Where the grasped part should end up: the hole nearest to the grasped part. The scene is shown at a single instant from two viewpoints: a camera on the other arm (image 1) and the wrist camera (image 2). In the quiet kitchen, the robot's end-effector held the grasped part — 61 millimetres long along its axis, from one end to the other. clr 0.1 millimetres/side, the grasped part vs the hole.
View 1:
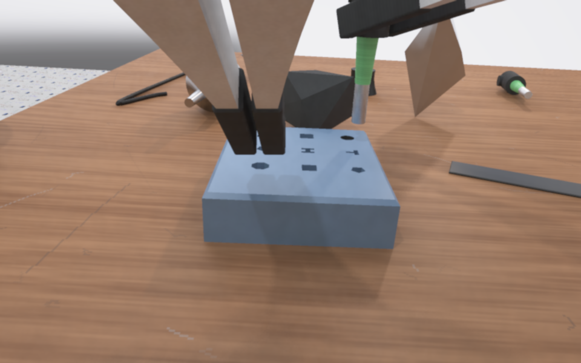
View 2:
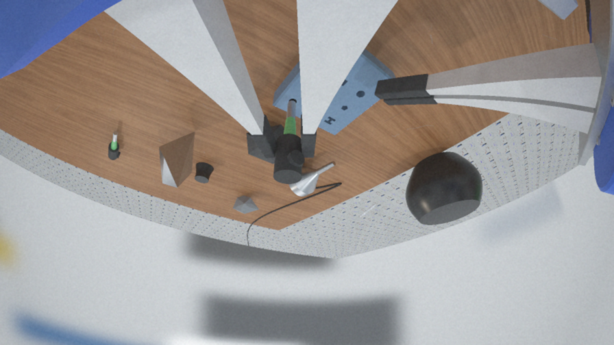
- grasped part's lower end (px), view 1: (358, 122)
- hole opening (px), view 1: (347, 137)
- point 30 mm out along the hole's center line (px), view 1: (354, 70)
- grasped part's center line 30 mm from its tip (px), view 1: (366, 50)
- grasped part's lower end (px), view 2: (291, 103)
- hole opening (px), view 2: (292, 101)
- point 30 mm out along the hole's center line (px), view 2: (290, 130)
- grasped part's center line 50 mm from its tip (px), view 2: (288, 161)
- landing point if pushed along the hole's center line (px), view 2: (292, 95)
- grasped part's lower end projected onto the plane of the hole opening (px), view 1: (356, 141)
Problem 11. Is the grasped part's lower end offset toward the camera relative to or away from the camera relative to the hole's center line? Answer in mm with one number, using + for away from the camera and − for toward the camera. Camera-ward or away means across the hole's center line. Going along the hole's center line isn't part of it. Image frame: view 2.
-5.8
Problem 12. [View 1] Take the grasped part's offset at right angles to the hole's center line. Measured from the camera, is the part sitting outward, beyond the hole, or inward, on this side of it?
Inward
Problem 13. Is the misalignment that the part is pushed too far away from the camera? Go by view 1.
No
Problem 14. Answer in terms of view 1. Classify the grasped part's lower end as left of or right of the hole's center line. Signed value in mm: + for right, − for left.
+4.0
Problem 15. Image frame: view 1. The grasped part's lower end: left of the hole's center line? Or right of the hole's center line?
right
